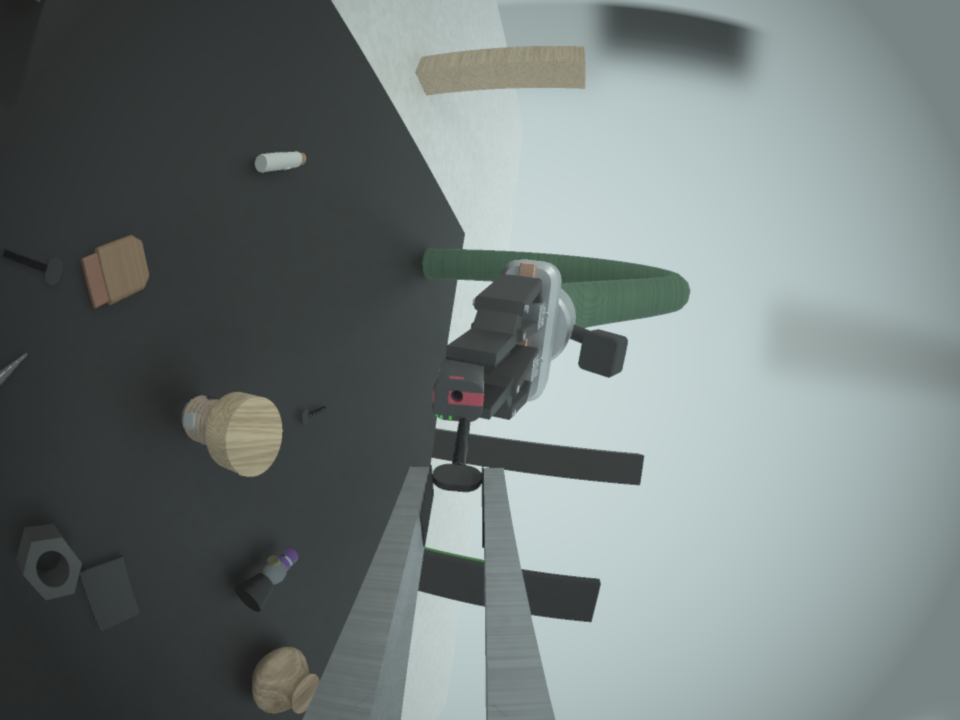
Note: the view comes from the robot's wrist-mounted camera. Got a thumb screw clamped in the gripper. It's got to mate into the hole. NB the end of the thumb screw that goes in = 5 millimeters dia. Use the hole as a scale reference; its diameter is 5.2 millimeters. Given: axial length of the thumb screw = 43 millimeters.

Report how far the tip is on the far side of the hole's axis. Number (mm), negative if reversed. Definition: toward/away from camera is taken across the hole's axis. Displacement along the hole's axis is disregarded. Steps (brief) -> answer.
Tip at (464, 422), hole at (456, 396)
Gap along the axis ≈ 4.3 mm
Pushed straight in, it lands at (464, 417)
Its miss has a component of 19.6 px to the far side
Scale that way ≈ 2.21 px/mm
Offset = 19.6 / 2.21 = 8.9 mm
Answer: 8.9
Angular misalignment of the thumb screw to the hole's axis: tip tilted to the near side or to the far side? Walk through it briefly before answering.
Tip at (464, 422)
30 mm back along its center line: (458, 464)
If it were straight, that would be at (460, 462)
The difference has a component of 2.8 px to the far side
At about 2.47 px/mm, that's 2.8 / 2.47 = 1.1 mm
Its back end leans asin(1.1 / 30) = 2° that way, so its tip points to the near side
Answer: Near side
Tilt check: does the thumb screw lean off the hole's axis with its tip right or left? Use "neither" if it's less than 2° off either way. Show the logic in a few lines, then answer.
Tip at (464, 422)
30 mm back along its center line: (458, 464)
If it were straight, that would be at (460, 462)
The difference has a component of 1.6 px left
At about 2.99 px/mm, that's 1.6 / 2.99 = 0.5 mm
Its back end leans asin(0.5 / 30) = 1° that way, so its tip points right
Answer: neither
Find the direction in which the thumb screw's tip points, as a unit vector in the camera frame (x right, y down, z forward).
[0.03, -0.33, 0.94]
